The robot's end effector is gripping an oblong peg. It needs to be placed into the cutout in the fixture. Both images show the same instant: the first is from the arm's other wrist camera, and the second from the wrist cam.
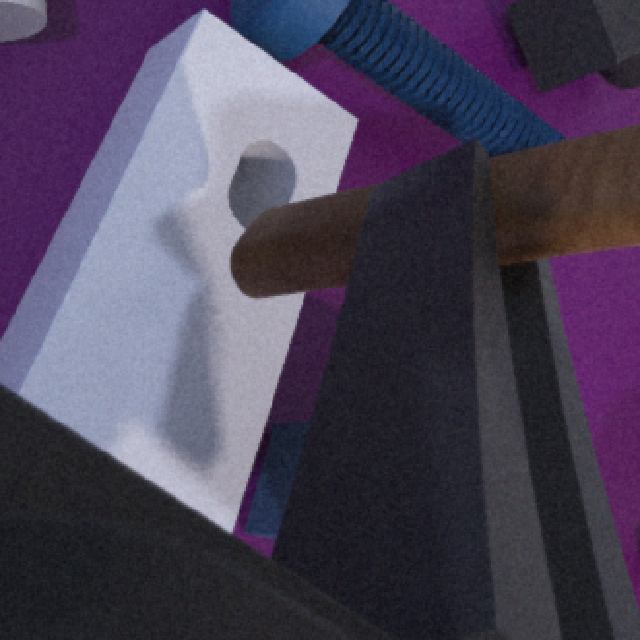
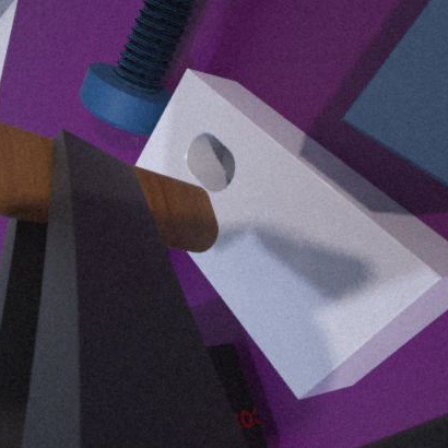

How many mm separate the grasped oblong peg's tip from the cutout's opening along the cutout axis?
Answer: 18.8 mm
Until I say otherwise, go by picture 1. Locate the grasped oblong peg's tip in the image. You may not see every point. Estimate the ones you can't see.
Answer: (266, 251)
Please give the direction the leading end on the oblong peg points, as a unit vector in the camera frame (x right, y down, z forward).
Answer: [-0.80, 0.20, 0.57]
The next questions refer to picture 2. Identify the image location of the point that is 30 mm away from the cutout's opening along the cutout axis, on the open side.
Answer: (129, 151)
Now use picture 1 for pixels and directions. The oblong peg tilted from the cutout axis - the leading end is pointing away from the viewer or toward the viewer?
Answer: Toward
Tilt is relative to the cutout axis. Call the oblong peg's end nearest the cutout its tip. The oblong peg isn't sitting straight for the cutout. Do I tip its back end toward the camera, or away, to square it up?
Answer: Toward
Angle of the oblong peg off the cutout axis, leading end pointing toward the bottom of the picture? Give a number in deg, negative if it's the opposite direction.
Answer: -6.3
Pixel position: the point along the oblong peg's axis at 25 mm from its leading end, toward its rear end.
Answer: (379, 230)
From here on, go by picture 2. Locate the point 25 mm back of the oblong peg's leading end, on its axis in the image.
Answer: (124, 200)
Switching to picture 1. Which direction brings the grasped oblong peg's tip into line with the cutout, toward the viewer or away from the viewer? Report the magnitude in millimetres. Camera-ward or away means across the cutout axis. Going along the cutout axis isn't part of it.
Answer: 18.9 mm away
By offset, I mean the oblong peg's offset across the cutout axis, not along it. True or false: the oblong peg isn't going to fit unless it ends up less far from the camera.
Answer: False
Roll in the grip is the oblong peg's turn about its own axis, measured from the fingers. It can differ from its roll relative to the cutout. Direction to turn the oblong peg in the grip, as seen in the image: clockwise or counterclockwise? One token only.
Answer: counterclockwise
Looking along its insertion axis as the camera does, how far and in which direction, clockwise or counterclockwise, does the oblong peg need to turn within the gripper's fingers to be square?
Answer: It needs to turn 12.7° counterclockwise in the fingers.
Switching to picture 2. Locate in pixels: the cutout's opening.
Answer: (208, 162)
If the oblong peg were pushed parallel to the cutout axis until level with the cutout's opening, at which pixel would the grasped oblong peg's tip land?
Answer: (245, 221)
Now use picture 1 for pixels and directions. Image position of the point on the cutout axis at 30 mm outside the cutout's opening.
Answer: (358, 143)
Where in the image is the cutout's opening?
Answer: (264, 185)
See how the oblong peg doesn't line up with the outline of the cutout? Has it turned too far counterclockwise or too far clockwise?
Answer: clockwise
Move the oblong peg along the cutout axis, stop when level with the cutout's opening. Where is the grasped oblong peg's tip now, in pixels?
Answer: (209, 271)
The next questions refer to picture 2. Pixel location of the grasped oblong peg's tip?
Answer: (195, 218)
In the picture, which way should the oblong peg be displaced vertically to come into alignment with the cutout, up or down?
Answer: Up
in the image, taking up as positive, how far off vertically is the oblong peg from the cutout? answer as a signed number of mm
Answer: -15.9 mm
